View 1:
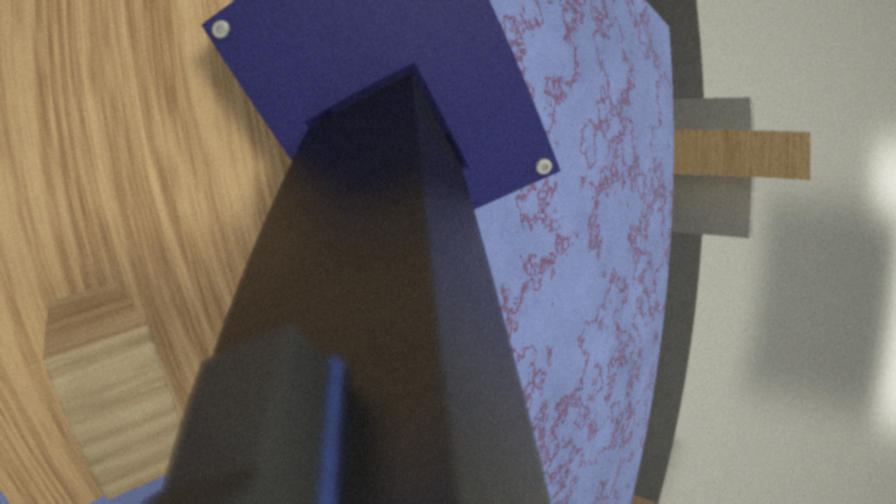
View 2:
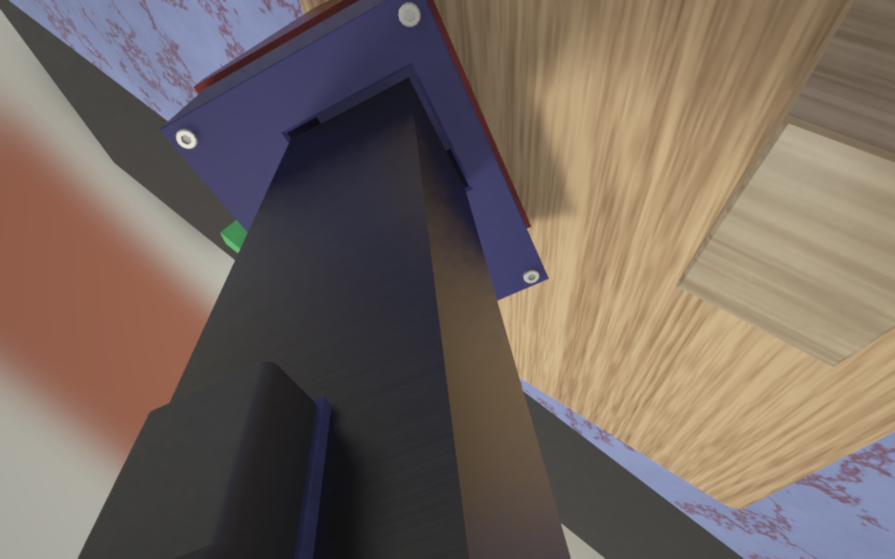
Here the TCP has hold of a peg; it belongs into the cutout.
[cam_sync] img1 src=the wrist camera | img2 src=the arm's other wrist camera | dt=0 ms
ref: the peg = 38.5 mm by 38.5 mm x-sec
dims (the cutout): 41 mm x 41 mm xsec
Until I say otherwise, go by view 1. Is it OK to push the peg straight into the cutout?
Yes. It's lined up and straight, so slide it straight in.
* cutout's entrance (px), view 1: (386, 145)
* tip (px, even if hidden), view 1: (386, 148)
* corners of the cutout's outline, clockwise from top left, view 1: (304, 124), (413, 65), (466, 167), (365, 216)
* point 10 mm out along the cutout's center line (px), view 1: (386, 157)
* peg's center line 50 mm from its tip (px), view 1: (382, 228)
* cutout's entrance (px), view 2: (382, 162)
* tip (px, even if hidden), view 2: (382, 165)
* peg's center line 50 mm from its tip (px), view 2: (379, 253)
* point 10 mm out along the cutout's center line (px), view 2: (382, 175)
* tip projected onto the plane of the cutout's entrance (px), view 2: (382, 162)
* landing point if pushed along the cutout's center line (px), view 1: (386, 145)

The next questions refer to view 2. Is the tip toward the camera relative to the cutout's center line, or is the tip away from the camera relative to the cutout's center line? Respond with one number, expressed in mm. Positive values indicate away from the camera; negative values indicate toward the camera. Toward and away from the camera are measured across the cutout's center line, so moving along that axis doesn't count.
0.0

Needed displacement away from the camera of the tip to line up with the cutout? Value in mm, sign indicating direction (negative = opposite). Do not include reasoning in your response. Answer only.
0.0
